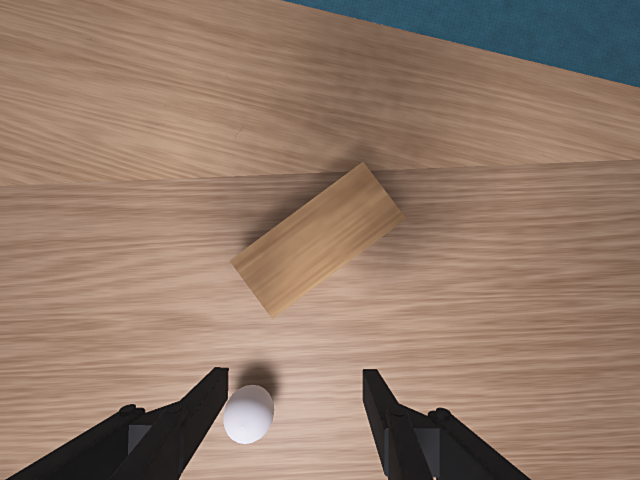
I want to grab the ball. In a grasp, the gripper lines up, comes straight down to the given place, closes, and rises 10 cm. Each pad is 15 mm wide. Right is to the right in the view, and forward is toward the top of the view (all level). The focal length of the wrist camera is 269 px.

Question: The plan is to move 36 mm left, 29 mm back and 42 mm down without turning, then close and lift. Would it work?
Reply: No.
